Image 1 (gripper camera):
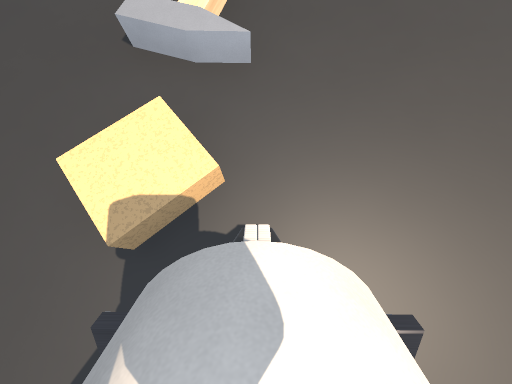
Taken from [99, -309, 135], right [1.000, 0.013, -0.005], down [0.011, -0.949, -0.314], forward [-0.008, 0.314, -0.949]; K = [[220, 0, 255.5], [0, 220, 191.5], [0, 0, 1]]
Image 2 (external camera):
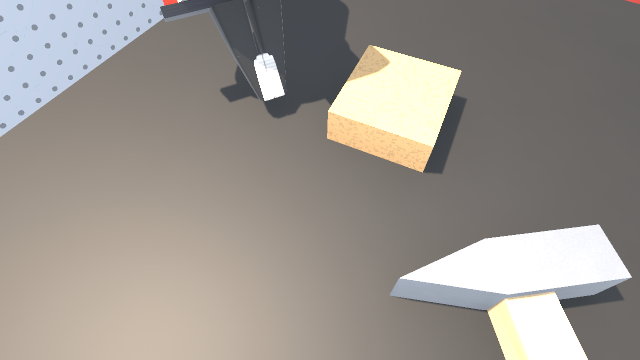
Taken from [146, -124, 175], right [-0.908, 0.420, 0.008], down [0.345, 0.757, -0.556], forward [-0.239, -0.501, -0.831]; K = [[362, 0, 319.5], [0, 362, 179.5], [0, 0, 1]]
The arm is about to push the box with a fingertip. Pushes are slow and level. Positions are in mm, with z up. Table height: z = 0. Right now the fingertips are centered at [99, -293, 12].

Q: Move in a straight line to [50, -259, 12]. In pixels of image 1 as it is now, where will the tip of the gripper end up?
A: [176, 176]

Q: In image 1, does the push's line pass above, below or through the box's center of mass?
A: Above it

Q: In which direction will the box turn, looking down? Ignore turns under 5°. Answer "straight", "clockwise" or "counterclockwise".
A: counterclockwise

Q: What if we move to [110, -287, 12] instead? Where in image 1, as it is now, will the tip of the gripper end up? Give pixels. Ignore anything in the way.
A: [276, 224]

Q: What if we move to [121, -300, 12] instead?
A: [298, 248]

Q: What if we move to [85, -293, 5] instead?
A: [232, 236]

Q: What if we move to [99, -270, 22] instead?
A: [257, 190]
